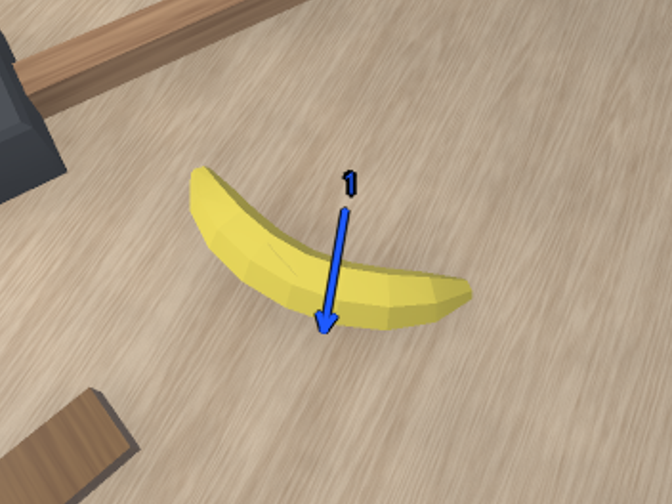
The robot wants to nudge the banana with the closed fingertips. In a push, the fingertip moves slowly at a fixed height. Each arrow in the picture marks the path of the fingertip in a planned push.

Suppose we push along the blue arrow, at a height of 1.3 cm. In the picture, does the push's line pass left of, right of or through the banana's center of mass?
Right of it

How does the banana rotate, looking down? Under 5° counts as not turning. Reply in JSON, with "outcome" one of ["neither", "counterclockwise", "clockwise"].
{"outcome": "clockwise"}
